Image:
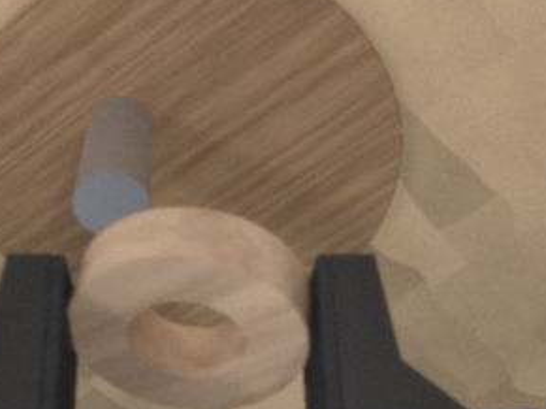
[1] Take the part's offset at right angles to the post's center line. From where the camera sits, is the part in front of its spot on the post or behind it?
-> in front
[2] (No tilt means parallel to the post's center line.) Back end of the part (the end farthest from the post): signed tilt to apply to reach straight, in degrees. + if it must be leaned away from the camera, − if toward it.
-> -10°
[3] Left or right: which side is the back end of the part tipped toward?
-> Left
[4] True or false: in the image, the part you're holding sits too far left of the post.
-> False
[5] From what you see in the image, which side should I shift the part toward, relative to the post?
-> The left
